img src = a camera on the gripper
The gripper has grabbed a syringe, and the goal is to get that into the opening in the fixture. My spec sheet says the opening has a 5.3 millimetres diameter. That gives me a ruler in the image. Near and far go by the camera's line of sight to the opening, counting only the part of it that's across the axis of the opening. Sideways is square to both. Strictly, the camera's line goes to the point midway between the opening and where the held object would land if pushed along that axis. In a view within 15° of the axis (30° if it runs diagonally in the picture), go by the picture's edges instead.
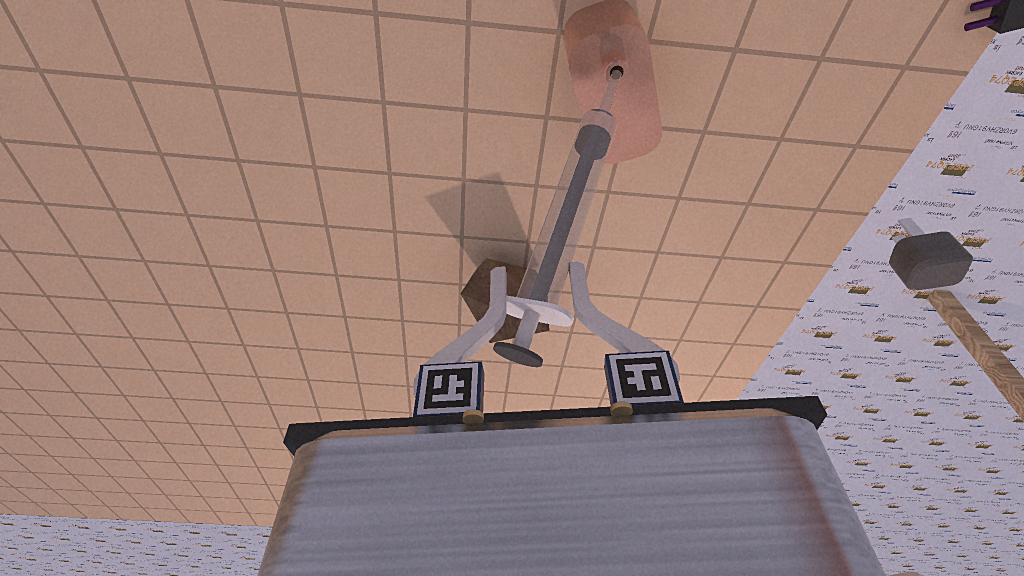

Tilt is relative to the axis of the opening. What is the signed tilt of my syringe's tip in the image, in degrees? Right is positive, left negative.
27°

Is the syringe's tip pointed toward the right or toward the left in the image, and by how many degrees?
Toward the right, 27°

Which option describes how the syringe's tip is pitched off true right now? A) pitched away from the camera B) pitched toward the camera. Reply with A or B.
B

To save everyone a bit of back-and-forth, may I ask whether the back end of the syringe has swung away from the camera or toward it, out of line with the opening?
Away

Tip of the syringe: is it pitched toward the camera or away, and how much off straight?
Toward, 14°
